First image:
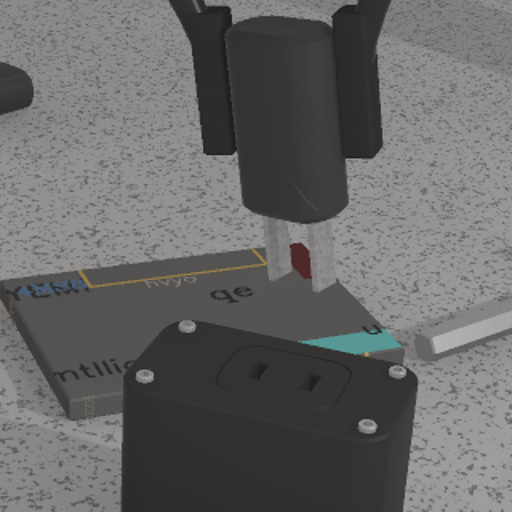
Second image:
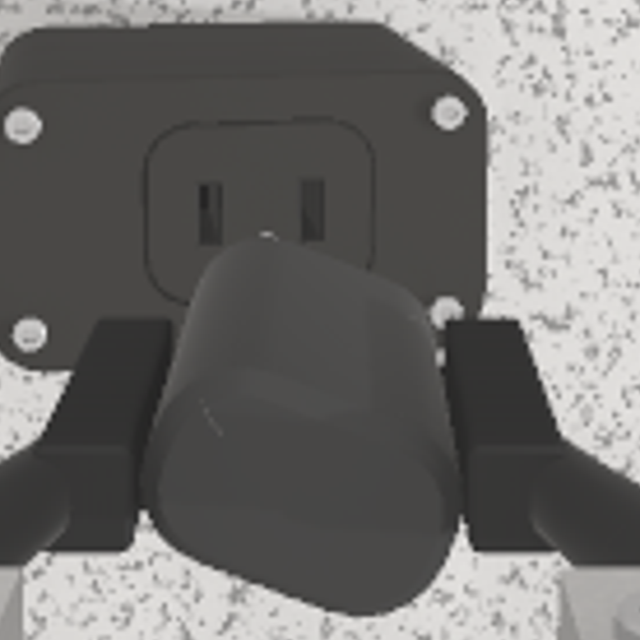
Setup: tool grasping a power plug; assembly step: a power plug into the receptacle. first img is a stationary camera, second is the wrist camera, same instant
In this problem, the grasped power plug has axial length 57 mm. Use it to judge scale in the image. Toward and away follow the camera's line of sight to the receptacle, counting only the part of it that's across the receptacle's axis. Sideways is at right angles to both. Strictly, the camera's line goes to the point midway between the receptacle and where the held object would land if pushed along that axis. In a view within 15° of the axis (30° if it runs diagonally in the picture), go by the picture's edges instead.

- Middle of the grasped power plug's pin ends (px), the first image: [302, 282]
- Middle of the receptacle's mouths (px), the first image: [284, 376]
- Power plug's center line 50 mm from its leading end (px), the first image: [282, 61]
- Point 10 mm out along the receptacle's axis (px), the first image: [287, 338]
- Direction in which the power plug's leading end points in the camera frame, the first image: [0.08, 0.91, 0.42]
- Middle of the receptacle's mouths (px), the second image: [260, 212]
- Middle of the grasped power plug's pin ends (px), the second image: [313, 279]
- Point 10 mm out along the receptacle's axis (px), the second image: [270, 233]
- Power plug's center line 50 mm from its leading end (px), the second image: [303, 462]
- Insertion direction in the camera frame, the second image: [-0.16, -0.18, 0.97]
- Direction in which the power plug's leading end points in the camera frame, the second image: [0.00, -0.17, 0.99]
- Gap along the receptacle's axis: 25.3 mm
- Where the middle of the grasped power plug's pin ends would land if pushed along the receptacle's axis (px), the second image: [283, 221]
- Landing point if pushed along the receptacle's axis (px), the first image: [294, 381]

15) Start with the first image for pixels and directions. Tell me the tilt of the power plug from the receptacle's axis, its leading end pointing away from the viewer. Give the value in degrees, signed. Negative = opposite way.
-3

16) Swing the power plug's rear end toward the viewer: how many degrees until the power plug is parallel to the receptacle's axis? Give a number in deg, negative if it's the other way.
+3

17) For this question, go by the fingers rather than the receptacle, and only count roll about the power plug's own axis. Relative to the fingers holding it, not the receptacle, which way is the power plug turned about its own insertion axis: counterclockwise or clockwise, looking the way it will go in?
Clockwise

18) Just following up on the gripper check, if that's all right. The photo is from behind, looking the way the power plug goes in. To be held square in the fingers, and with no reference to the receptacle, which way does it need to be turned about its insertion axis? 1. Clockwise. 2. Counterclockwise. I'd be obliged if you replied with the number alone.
2

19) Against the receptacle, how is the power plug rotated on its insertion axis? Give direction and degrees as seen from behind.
Clockwise 22°

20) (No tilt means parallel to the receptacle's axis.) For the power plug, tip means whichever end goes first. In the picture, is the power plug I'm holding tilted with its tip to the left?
No

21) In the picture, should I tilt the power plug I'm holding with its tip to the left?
Yes

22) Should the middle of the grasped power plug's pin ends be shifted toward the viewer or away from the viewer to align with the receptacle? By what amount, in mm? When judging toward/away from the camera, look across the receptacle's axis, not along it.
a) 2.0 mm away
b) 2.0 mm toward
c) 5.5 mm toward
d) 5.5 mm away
a

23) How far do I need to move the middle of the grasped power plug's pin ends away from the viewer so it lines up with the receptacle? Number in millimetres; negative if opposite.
+2.0

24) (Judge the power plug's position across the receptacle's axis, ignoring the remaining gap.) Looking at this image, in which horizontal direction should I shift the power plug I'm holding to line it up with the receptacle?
To the left.

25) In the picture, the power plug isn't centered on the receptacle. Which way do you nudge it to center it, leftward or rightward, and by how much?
Leftward, 2.5 mm

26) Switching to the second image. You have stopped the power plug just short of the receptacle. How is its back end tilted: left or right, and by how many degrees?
Left, 8°

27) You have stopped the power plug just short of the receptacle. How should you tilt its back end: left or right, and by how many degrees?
Right, 8°
